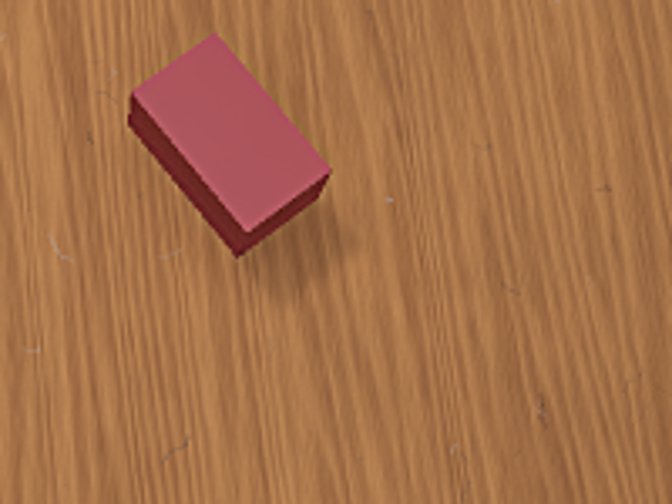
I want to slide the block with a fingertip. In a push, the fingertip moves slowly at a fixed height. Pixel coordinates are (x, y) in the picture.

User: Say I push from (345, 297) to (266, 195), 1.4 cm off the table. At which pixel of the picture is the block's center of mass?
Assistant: (226, 146)

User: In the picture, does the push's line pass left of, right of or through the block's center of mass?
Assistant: Through it

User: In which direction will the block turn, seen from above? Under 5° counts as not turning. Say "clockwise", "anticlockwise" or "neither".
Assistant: neither
